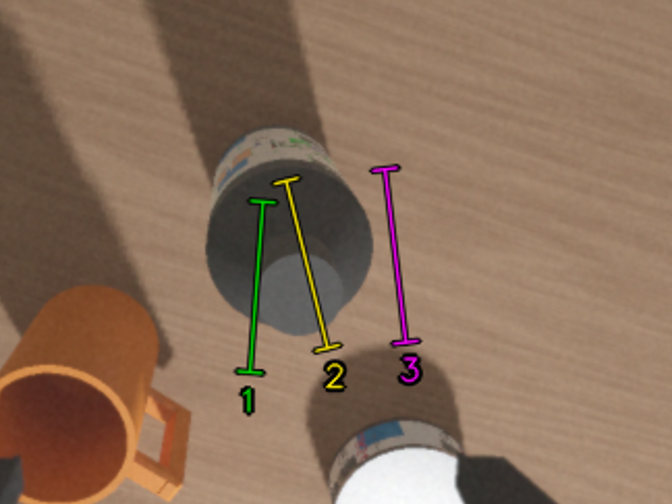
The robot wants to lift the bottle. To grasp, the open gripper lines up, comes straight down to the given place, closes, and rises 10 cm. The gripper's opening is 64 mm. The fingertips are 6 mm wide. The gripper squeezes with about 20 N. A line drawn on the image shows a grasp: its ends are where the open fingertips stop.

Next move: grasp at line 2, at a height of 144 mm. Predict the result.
It's held firmly, and lifts cleanly.
